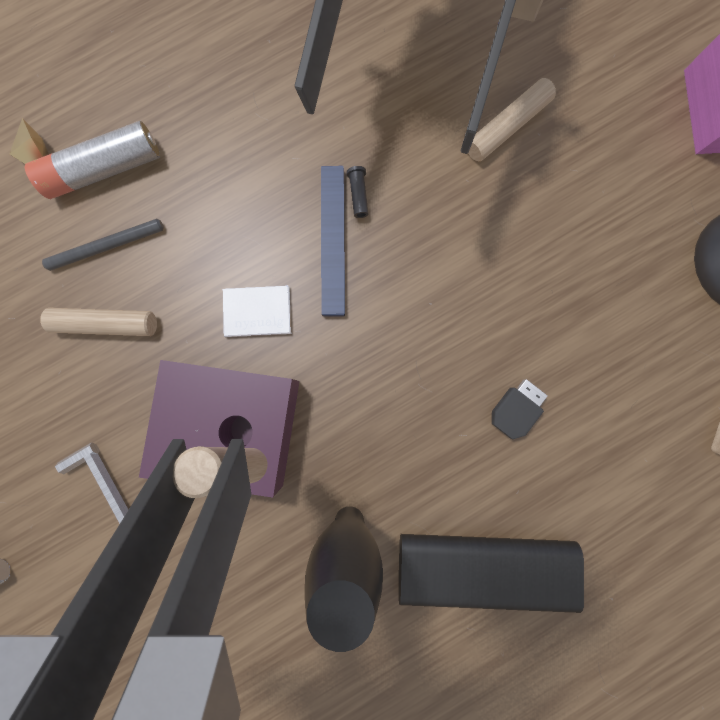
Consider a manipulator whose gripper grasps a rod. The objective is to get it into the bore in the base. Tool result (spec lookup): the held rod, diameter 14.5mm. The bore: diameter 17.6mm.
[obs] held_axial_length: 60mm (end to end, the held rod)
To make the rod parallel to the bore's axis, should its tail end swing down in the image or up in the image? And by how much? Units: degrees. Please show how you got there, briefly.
Tip at (250, 465)
50 mm back along its center line: (209, 470)
If it were straight, that would be at (209, 490)
The difference has a component of 19.6 px up in the image
At about 3.3 px/mm, that's 19.6 / 3.3 = 5.9 mm
Its tail end leans asin(5.9 / 50) = 7° that way, so its tip points down in the image
=> down, 7°

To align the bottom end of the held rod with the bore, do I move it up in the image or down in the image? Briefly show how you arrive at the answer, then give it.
Tip at (250, 465), bore at (235, 432)
Gap along the axis ≈ 40.5 mm
Pushed straight in, it lands at (270, 453)
Its miss has a component of 20.7 px down in the image
Scale that way ≈ 1.96 px/mm
Offset = 20.7 / 1.96 = 10.6 mm
=> up

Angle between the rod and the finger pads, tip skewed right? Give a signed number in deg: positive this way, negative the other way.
1

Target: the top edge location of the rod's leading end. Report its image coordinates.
(251, 450)

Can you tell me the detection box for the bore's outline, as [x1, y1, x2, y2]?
[218, 415, 252, 449]

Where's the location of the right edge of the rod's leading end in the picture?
(265, 465)

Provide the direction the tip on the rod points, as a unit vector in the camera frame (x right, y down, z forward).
[0.01, 0.20, 0.98]

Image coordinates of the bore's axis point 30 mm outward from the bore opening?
(216, 437)
